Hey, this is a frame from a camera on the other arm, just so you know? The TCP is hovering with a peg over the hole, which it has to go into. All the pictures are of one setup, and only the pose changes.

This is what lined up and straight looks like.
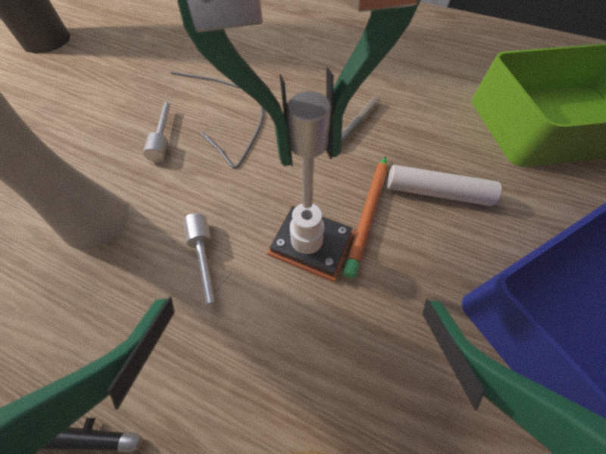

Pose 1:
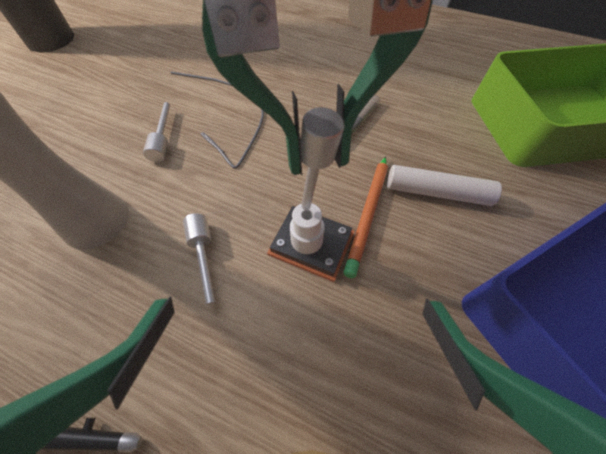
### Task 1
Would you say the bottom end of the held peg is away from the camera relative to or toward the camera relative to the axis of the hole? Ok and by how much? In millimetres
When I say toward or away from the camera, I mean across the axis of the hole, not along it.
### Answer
away, 3 mm
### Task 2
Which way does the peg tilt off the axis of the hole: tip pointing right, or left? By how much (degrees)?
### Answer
left, 6°

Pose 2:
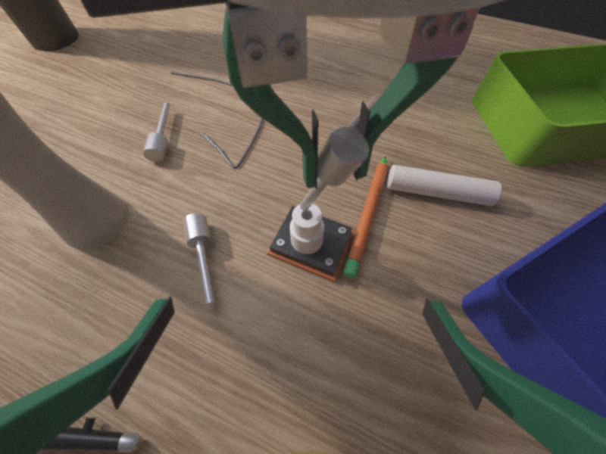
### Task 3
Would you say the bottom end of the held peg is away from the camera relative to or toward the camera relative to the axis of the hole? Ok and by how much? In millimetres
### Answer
away, 2 mm
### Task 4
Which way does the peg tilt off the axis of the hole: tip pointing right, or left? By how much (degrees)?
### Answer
left, 15°

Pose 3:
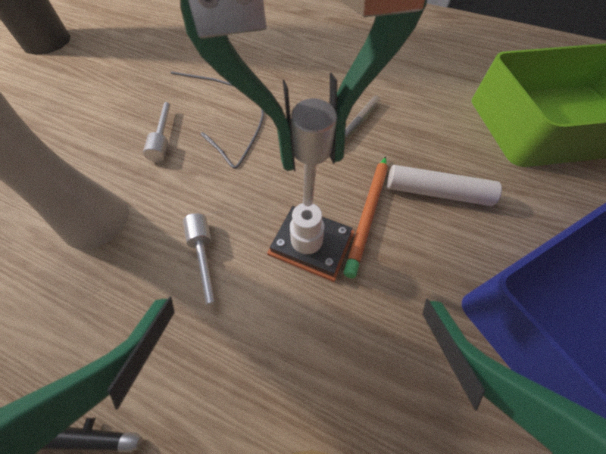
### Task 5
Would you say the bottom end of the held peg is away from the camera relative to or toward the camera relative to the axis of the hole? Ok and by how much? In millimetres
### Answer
away, 1 mm
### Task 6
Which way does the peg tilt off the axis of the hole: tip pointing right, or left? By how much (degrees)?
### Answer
left, 1°

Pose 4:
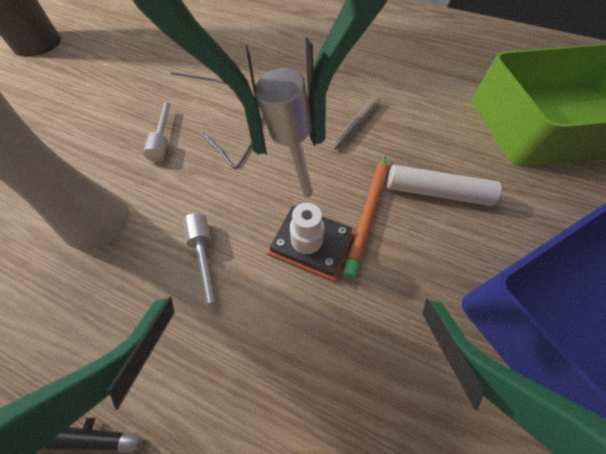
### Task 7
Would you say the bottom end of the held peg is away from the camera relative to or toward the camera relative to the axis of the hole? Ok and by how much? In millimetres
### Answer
toward, 1 mm
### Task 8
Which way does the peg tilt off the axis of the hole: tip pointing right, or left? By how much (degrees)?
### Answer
right, 9°

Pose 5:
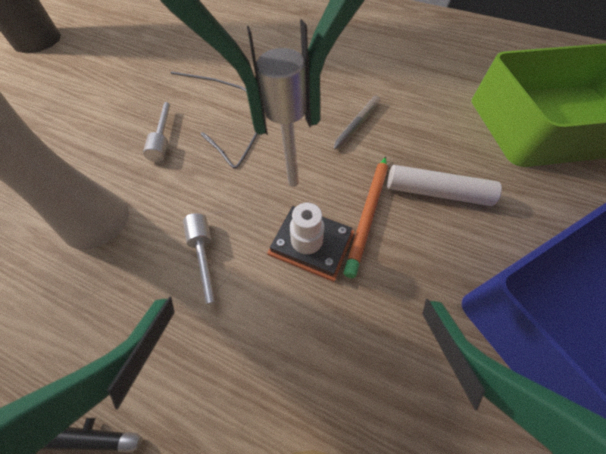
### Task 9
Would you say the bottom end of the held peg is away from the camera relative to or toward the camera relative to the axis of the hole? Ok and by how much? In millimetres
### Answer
away, 5 mm
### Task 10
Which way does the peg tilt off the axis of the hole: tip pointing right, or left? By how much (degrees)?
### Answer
right, 2°

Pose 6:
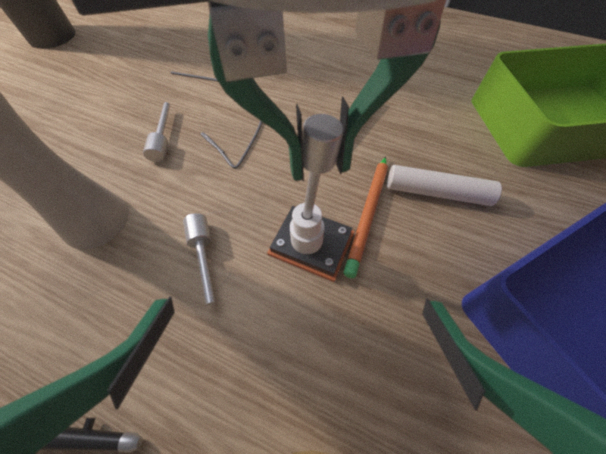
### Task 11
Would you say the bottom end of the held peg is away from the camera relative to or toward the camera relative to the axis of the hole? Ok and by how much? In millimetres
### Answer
0 mm
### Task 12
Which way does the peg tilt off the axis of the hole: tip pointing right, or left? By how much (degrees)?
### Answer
left, 5°

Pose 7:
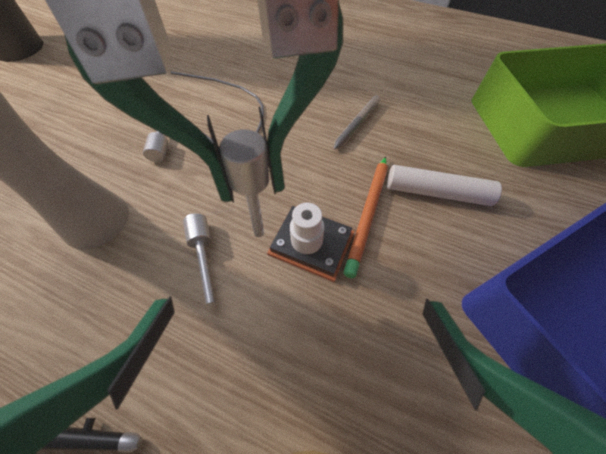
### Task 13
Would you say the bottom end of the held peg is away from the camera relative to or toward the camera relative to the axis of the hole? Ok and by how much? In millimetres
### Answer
toward, 12 mm
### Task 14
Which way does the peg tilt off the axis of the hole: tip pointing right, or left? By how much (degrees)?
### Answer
left, 3°
